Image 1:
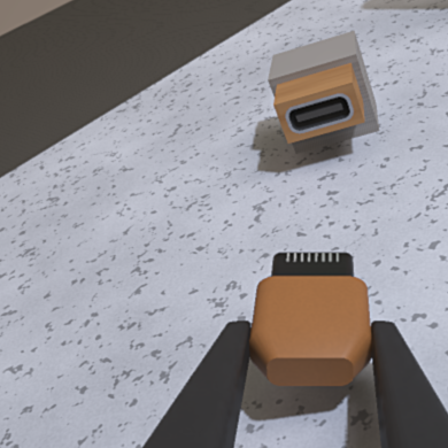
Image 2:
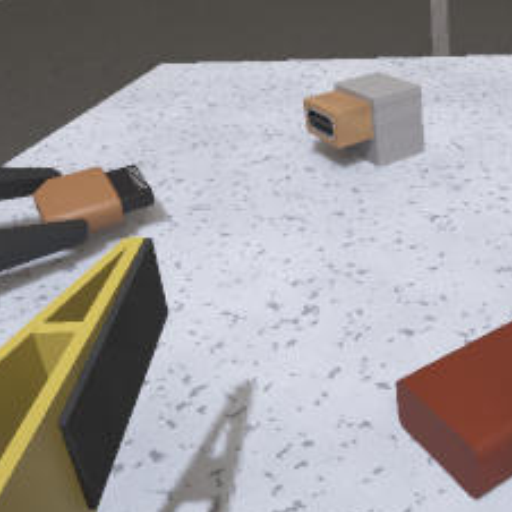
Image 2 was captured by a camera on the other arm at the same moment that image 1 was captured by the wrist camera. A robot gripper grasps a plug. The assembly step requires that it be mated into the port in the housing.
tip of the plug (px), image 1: (313, 263)
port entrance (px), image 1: (319, 113)
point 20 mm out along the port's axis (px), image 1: (318, 142)
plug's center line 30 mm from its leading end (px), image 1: (310, 351)
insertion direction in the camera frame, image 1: [0.01, -0.54, 0.84]
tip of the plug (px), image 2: (144, 183)
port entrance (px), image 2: (320, 123)
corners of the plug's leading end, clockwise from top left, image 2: (134, 161), (153, 191), (155, 207), (136, 176)
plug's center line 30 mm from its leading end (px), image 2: (58, 208)
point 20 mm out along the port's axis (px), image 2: (277, 135)
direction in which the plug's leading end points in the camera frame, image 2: [0.81, -0.28, 0.51]
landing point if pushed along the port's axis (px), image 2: (319, 132)
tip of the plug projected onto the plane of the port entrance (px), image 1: (318, 127)

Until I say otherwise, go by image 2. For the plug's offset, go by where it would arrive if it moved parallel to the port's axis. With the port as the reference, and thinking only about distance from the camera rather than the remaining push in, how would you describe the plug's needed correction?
Closer to the camera

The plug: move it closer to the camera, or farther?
Closer

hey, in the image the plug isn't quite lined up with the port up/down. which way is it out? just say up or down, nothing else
down

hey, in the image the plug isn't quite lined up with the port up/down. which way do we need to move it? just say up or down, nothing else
up

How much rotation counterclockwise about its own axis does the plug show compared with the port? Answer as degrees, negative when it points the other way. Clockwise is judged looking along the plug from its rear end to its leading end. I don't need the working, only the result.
-18
